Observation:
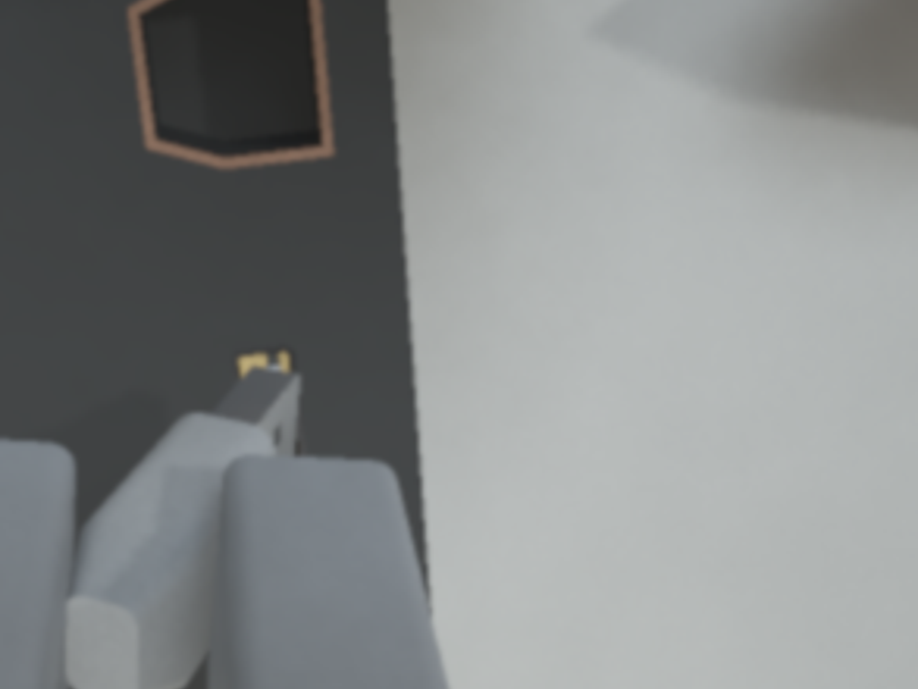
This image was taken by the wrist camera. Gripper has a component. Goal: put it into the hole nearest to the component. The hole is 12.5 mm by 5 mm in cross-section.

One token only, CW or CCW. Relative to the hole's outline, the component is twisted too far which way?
CW

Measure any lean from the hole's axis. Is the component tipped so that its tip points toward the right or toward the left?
Its tip points toward the right.

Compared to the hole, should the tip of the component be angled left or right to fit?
Left.

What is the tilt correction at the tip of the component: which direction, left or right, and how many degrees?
Left, 22°

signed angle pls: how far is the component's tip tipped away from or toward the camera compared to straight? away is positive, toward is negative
-7°

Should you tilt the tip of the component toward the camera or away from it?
away

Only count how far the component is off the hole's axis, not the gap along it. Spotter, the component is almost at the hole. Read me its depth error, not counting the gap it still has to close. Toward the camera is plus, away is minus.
+2.9 mm
